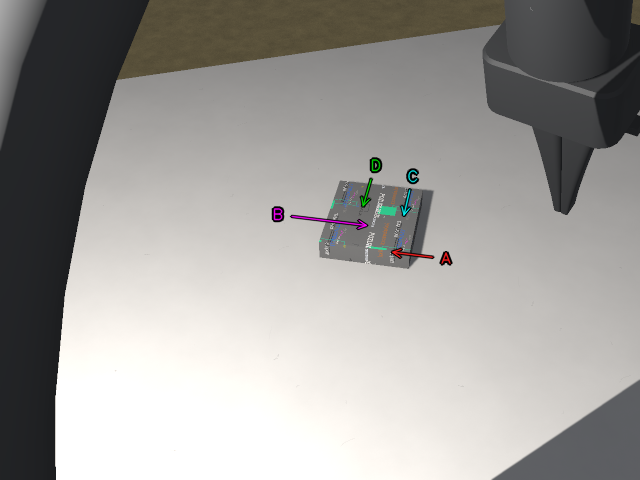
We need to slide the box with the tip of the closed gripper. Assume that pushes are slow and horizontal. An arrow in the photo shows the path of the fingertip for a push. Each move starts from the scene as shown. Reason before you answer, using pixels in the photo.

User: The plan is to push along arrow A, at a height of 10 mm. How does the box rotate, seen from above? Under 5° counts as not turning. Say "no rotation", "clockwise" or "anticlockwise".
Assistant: Center of mass: (372, 222)
Path: (432, 257) to (392, 252)
Looking along the push, its line passes 41 mm left of the center of mass.
Pushing on the left turns it clockwise.
Answer: clockwise

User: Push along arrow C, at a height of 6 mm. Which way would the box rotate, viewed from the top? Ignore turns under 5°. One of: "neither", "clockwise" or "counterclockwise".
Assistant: Center of mass: (372, 222)
Path: (409, 189) to (403, 214)
Looking along the push, its line passes 29 mm left of the center of mass.
Pushing on the left turns it clockwise.
Answer: clockwise
